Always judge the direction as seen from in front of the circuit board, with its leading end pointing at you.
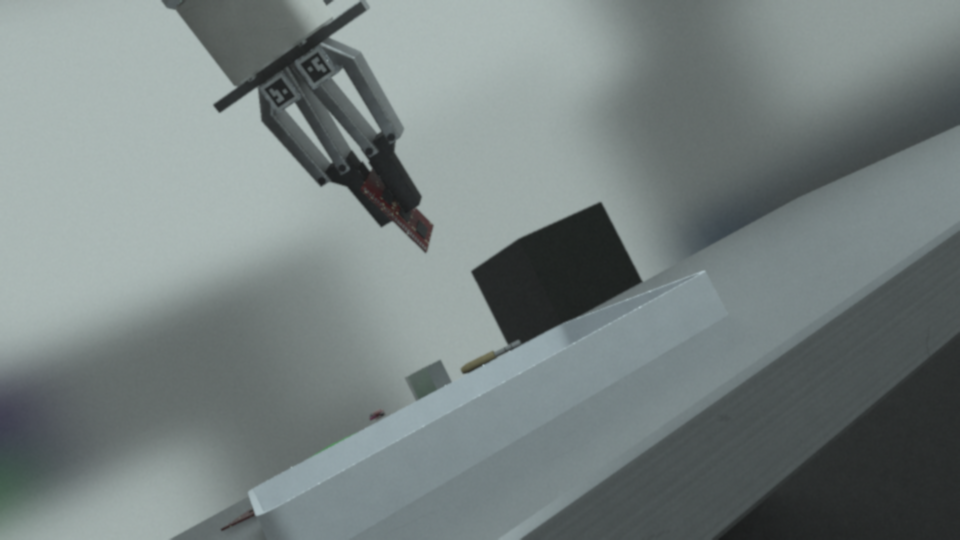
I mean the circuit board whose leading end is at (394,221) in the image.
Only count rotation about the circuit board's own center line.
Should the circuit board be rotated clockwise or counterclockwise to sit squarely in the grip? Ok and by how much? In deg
10° clockwise
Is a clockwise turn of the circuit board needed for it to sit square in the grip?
yes
